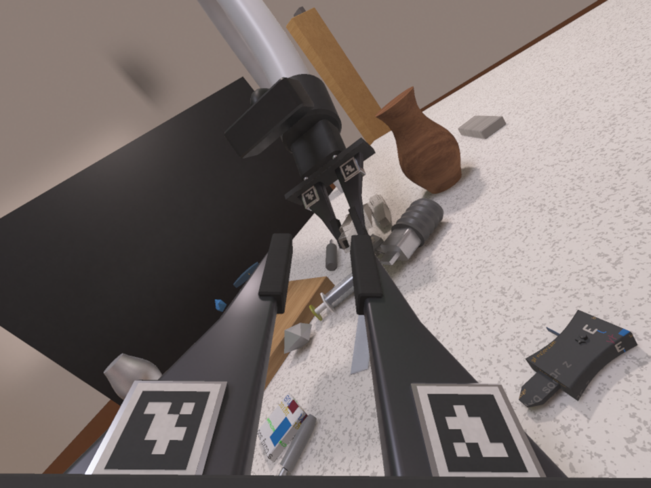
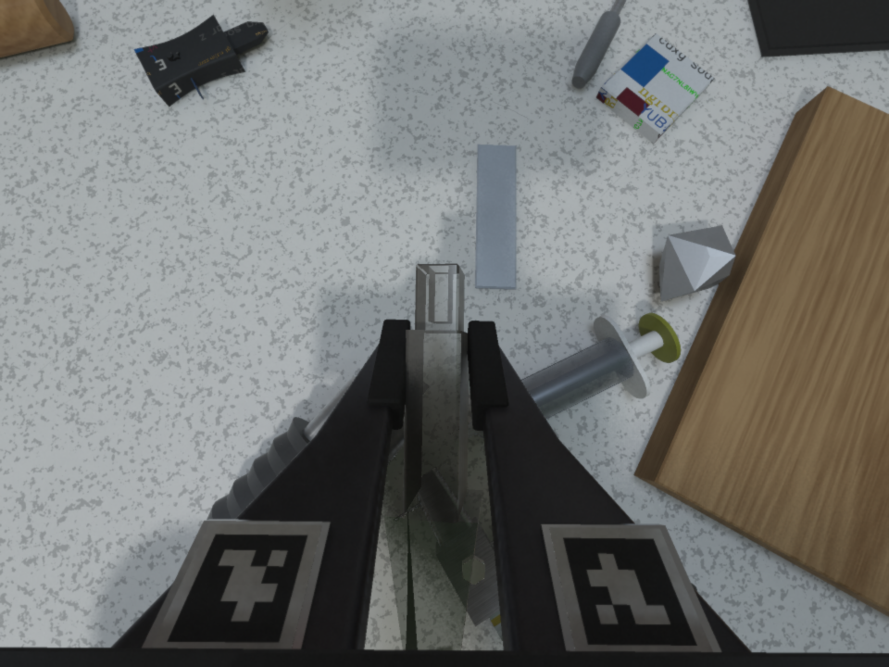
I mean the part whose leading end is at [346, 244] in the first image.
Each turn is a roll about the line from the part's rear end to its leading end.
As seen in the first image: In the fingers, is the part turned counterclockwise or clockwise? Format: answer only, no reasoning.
clockwise
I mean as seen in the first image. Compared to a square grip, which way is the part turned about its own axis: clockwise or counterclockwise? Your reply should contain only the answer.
clockwise
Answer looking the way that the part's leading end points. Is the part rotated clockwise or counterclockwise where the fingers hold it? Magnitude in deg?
9° counterclockwise
